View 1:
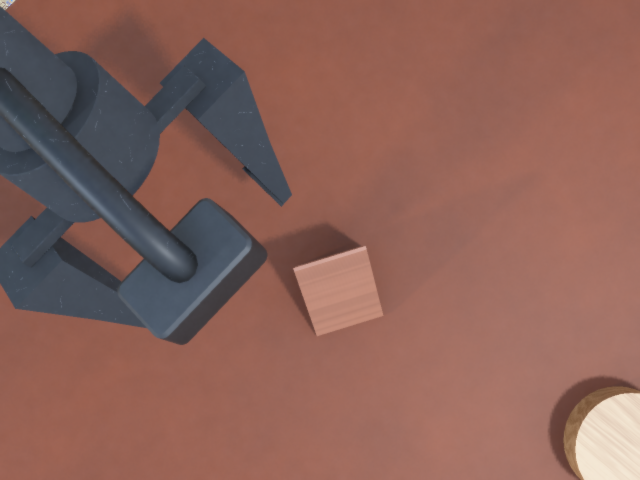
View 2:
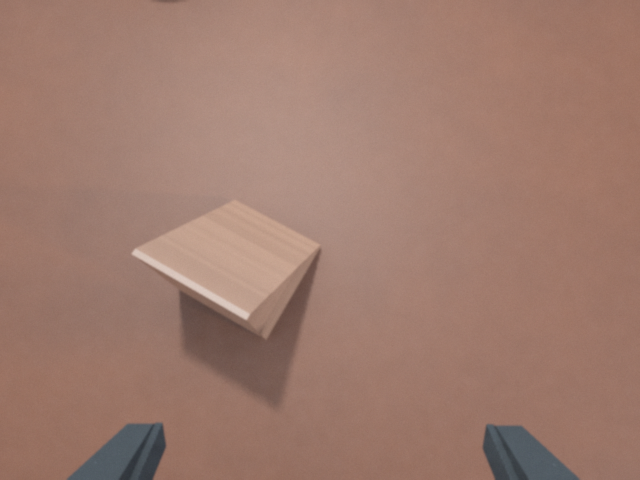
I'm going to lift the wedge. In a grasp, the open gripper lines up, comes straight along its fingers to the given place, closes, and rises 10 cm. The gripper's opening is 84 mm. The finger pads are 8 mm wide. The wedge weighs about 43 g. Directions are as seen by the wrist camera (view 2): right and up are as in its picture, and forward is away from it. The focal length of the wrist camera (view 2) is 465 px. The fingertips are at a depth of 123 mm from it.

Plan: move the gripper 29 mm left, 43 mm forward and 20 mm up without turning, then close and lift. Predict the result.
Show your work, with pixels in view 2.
Open fingertips: (124, 327) and (359, 328)
Their height above the table: 16 mm
Way in: clear.
The fingers overlap it by 8 mm from their tips.
They meet a corner or a slope.
That's too steep for friction to hold.
Answer: It slips out as the fingers close.
